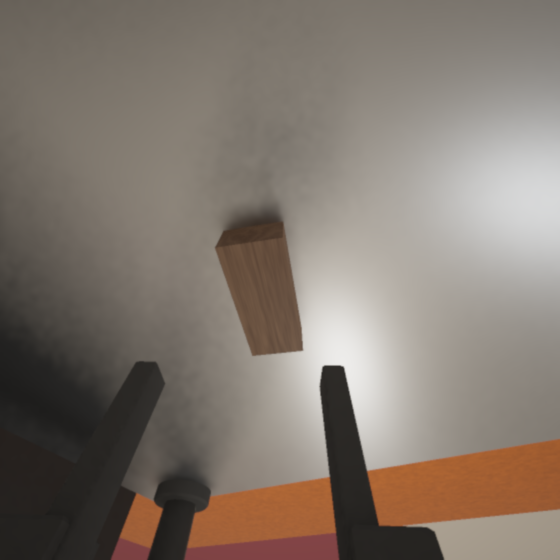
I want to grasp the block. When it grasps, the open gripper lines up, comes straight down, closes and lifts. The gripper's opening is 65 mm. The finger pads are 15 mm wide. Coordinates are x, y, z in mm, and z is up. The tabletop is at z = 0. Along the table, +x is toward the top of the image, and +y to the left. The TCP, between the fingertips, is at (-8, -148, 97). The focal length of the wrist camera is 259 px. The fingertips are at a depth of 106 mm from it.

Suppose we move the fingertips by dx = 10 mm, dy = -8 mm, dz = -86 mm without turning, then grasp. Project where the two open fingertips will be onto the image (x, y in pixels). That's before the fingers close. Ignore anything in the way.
(222, 252) and (320, 253)

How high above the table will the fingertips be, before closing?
11 mm

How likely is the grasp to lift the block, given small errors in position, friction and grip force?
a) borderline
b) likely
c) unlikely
a

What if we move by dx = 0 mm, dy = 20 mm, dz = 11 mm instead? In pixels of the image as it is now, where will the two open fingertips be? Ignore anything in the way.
(97, 396) and (269, 400)

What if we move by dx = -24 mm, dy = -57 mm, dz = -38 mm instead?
(295, 344) and (407, 346)

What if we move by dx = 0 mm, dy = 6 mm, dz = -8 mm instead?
(157, 356) and (305, 359)

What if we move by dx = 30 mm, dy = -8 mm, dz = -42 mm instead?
(198, 259) and (333, 261)
